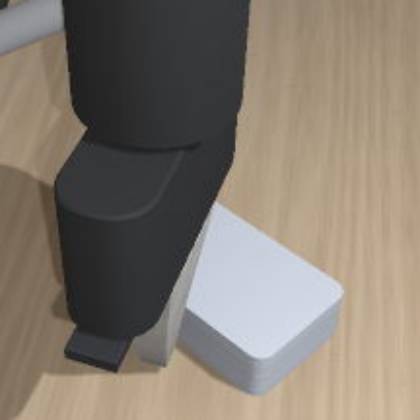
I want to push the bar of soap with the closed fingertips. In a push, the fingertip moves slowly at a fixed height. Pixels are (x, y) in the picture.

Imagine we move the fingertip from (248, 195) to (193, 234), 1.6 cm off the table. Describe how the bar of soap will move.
It slides, and turns counterclockwise by about 20° (seen from above).
